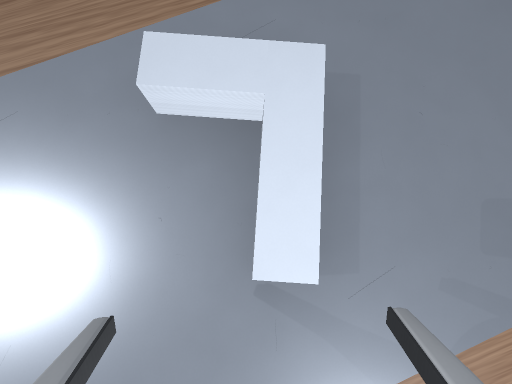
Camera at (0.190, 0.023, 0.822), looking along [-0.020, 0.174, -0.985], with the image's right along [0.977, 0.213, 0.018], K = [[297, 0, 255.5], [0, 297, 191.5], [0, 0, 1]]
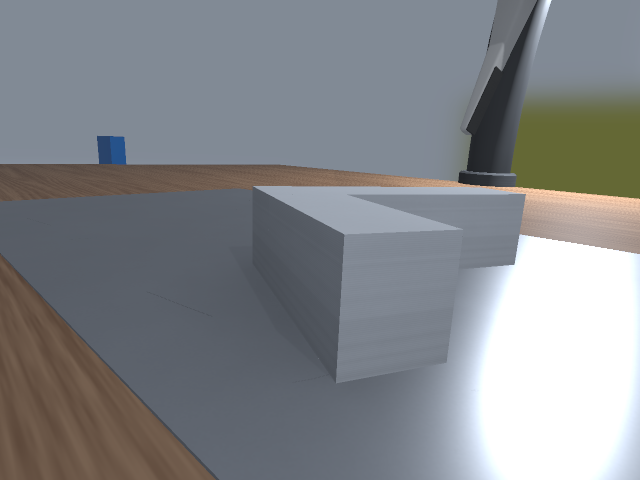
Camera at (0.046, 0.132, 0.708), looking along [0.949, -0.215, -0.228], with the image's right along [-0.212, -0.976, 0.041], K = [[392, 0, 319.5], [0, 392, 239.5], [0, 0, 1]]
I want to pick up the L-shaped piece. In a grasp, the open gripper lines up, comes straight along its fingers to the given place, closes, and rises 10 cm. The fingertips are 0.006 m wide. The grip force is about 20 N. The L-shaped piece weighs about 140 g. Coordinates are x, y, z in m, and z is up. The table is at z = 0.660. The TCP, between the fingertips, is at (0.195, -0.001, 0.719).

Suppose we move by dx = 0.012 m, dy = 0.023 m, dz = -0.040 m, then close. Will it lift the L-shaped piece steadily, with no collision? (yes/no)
yes

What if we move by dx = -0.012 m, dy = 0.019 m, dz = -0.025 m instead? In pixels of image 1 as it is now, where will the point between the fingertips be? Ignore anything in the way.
(232, 251)

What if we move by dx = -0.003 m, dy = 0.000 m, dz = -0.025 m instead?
(244, 302)

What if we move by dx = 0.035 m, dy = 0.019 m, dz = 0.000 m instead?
(364, 284)
